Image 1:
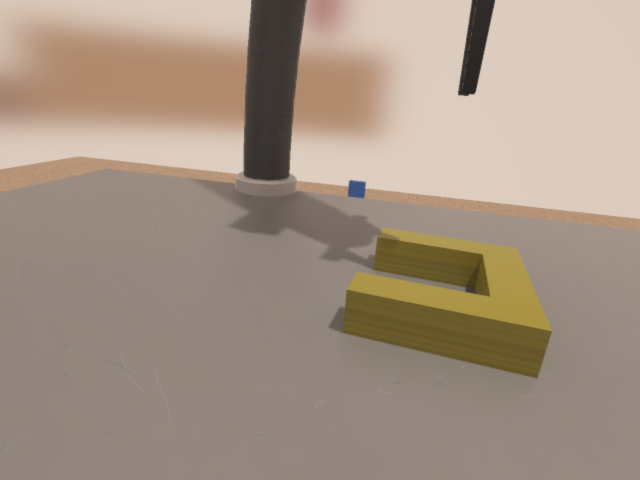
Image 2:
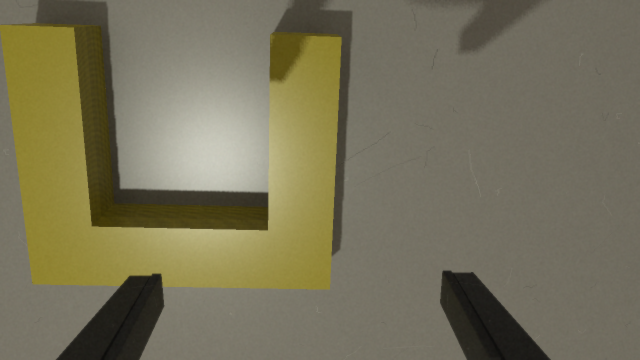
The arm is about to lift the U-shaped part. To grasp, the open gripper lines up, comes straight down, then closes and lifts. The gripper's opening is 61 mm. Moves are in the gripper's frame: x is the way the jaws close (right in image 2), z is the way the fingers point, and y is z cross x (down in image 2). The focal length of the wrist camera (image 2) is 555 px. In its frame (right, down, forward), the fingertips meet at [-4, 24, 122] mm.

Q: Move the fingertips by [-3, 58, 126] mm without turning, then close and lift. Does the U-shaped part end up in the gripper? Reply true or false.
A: false
